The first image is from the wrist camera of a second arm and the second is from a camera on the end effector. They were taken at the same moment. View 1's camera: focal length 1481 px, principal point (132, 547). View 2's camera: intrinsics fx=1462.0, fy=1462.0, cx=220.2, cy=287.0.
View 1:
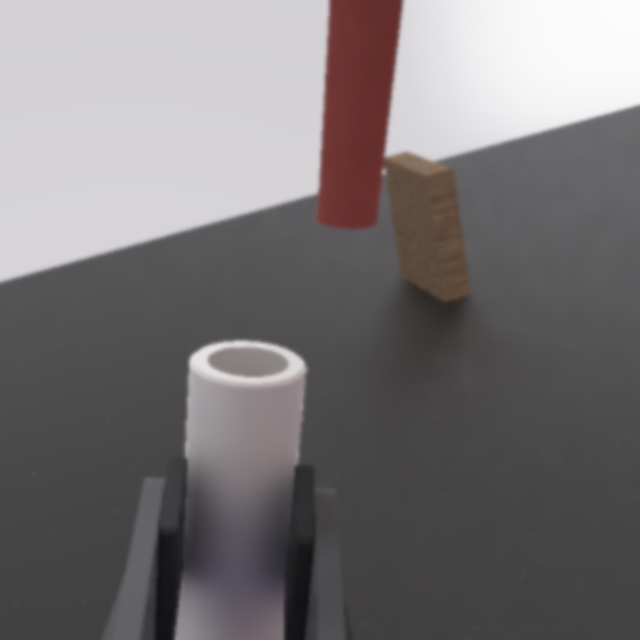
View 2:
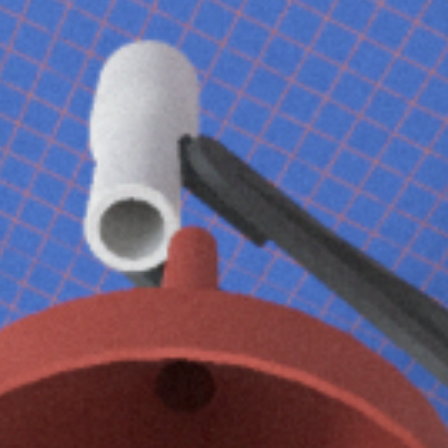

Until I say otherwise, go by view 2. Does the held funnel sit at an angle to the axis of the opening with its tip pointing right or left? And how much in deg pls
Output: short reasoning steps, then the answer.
Tip at (192, 248)
30 mm back along its center line: (186, 363)
If it were straight, that would be at (190, 363)
The difference has a component of 4.0 px left
At about 9.58 px/mm, that's 4.0 / 9.58 = 0.4 mm
Its tail end leans asin(0.4 / 30) = 1° that way, so its tip points right
=> 1° right
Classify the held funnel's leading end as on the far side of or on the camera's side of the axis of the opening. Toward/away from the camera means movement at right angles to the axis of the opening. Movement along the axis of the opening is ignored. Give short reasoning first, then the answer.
View 2: tip at (192, 248), opening at (132, 229)
View 1: tip at (346, 220), opening at (248, 361)
Let g be the gap along the axis, d the offset away from view 2's camera, and s the offset to the right in view 2
s ≈ 8.0 mm
In view 2 it looks 1.4 mm out along the axis: 0.39 g + 0.92 d - 0.05 s = 1.4
In view 1 it looks 14.9 mm out along the axis: 0.93 g - 0.23 d - 0.29 s = 14.9
Solving: g = 17.2 mm, d = -5.3 mm
=> camera's side
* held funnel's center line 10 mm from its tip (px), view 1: (355, 121)
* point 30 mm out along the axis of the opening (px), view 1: (266, 82)
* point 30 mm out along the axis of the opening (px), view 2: (120, 329)
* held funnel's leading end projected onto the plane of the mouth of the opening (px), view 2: (194, 197)
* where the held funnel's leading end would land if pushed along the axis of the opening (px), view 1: (331, 376)
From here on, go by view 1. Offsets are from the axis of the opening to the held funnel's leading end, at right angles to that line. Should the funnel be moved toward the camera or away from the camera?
away from the camera
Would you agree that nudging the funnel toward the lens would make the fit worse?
Yes
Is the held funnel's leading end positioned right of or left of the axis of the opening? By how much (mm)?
9.2 mm right
